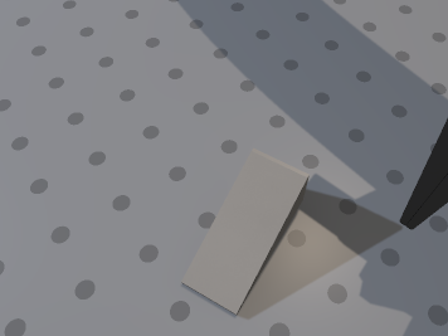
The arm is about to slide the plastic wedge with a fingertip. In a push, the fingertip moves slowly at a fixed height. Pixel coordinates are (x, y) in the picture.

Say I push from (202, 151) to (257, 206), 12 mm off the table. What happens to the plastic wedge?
It slides, and turns clockwise by about 20° (seen from above).
